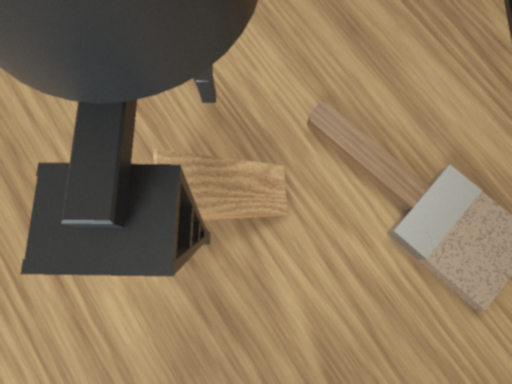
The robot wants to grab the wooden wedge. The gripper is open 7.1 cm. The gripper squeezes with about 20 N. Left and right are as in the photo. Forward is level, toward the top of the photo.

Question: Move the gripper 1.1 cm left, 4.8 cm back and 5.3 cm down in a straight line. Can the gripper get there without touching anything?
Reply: No.
